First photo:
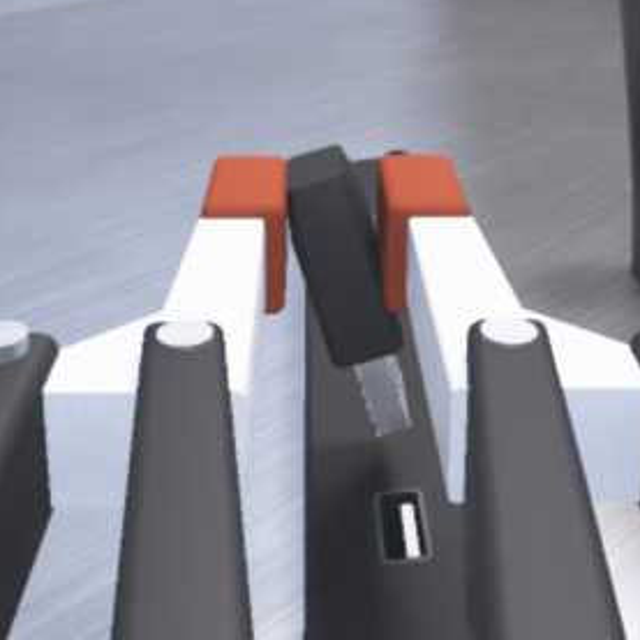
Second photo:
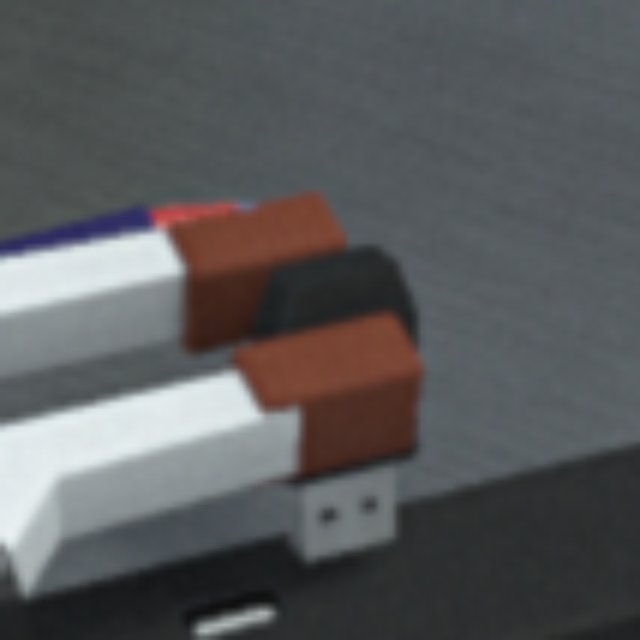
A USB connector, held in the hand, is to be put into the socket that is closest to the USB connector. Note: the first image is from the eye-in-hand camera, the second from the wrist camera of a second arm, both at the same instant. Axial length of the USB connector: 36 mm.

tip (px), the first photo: (391, 408)
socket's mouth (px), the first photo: (402, 524)
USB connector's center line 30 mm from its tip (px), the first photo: (327, 209)
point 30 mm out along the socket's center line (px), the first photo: (376, 304)
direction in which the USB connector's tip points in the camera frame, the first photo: [0.29, 0.93, 0.24]
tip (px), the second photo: (343, 541)
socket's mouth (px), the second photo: (232, 612)
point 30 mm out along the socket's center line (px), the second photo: (231, 419)
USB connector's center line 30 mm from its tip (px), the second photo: (336, 317)
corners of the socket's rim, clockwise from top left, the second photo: (176, 611), (272, 586), (287, 612), (190, 638)
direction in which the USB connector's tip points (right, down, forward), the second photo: [0.07, 0.82, 0.57]
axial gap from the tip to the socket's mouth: 7.5 mm
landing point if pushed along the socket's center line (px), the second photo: (341, 586)
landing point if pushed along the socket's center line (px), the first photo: (396, 457)

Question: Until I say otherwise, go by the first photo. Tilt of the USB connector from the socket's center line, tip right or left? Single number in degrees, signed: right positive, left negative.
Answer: 10

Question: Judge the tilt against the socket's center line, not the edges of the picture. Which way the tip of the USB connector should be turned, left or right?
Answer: It should be turned to the left.

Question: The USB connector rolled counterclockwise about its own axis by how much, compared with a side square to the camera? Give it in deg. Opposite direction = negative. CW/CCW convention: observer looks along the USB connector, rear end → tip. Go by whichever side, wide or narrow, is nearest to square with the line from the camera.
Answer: -5

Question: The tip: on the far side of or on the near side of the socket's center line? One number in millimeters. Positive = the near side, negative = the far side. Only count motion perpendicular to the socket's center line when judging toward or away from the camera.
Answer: -14.1

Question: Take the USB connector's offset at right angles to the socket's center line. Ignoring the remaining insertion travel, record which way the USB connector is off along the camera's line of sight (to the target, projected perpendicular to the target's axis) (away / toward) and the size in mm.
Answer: Away, 14.1 mm

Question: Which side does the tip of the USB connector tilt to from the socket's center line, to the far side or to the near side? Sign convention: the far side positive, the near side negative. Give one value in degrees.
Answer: 0

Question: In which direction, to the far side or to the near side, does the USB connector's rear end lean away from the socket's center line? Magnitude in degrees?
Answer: 0°

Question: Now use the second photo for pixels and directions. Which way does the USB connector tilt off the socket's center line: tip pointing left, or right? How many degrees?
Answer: right, 4°

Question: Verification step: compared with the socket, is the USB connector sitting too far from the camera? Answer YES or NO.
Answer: YES

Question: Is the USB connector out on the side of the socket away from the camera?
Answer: Yes
